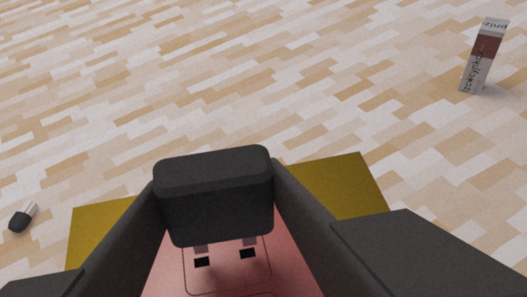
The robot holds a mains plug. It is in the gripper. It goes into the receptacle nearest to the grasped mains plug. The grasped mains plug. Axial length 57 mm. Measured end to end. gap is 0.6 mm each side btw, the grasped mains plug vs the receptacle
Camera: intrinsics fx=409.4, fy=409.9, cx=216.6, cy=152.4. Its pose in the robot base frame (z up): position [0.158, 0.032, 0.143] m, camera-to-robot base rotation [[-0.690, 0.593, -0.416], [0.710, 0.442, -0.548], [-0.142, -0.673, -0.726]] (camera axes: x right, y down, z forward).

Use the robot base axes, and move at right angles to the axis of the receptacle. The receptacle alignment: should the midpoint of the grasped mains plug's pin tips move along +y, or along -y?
-y
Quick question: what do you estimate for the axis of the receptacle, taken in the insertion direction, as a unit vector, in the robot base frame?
[0.00, 0.00, -1.00]
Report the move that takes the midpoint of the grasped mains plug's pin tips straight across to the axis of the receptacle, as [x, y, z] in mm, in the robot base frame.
[1.5, -0.9, 0.0]
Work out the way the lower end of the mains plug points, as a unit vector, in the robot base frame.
[0.02, -0.03, -1.00]
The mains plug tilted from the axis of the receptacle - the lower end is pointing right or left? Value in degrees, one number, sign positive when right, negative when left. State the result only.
-2
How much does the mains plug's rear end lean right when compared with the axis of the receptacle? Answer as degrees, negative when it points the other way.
2
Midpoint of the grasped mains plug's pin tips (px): (225, 246)
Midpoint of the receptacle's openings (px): (224, 257)
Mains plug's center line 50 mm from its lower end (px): (213, 177)
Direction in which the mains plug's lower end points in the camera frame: [0.10, 0.67, 0.73]
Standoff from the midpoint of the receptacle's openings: 9 mm
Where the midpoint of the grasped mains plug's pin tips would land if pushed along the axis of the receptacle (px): (228, 256)
